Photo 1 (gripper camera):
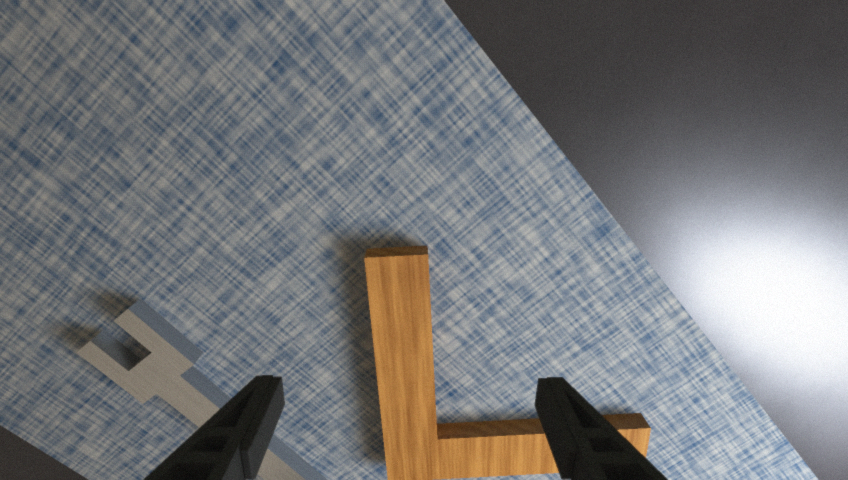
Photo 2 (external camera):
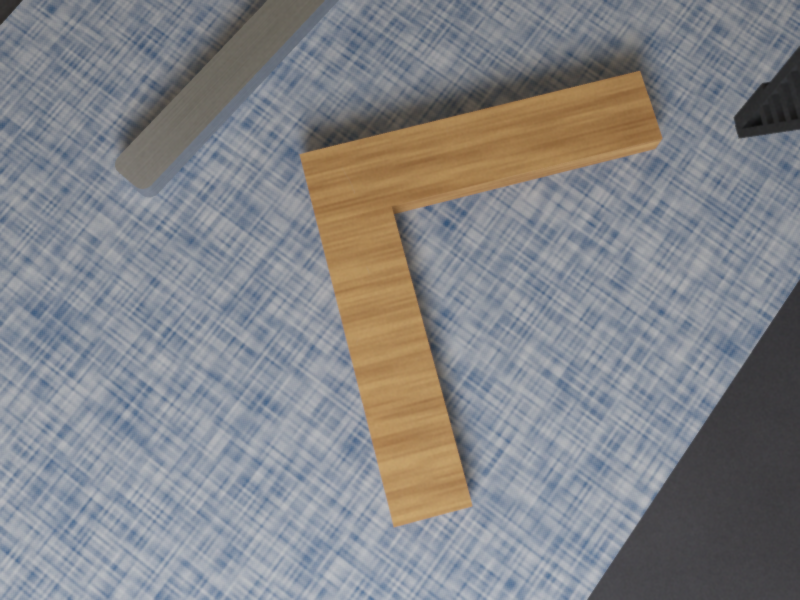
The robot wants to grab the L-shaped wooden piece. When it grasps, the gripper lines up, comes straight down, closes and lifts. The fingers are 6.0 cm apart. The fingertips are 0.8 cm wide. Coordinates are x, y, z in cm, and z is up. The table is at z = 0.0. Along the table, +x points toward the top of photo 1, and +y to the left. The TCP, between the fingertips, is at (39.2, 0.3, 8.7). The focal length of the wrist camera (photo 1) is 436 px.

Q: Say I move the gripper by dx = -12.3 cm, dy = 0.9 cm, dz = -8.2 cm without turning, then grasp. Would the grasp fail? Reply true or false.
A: true
